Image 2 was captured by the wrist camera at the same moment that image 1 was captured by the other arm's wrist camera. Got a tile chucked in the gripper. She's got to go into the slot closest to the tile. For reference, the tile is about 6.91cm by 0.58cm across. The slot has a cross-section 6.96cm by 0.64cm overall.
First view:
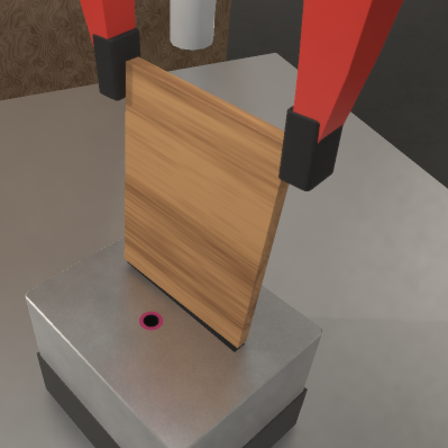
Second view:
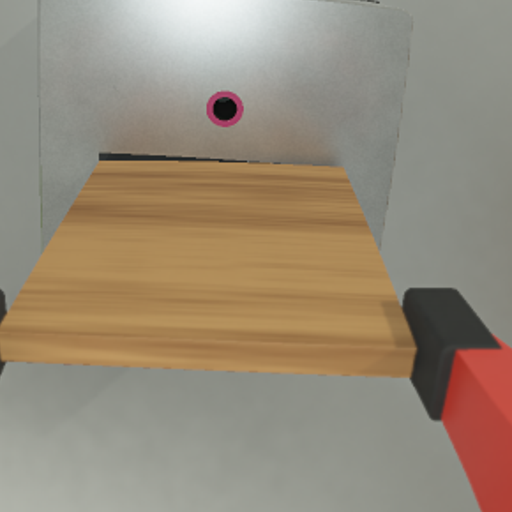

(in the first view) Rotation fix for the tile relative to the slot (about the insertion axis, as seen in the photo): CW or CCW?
CW

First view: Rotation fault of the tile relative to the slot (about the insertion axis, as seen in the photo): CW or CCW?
CCW

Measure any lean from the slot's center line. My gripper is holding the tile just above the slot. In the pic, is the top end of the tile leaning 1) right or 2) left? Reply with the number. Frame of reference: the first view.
1
